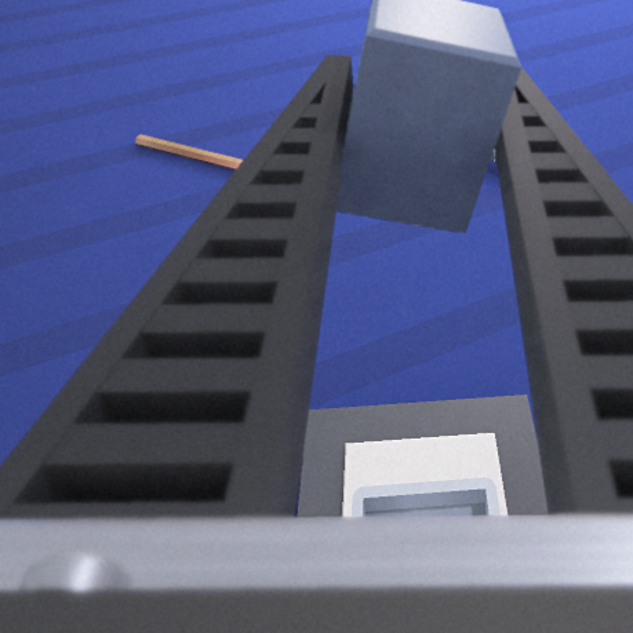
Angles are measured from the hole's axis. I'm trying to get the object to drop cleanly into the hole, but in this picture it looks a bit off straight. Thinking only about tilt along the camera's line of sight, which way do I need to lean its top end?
Toward the camera
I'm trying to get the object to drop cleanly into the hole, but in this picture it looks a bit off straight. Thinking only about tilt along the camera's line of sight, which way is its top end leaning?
Away from the camera
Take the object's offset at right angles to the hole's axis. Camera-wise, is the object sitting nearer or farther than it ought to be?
farther
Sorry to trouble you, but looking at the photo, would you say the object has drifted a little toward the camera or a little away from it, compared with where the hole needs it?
away
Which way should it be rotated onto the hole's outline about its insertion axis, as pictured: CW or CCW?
CCW
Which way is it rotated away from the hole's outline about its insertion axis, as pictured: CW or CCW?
CW
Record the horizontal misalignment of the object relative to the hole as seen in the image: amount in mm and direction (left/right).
2.0 mm left
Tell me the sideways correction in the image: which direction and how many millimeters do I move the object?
Right, 2.0 mm
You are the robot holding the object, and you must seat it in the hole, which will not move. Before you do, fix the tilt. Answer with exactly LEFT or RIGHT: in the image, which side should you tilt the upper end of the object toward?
LEFT
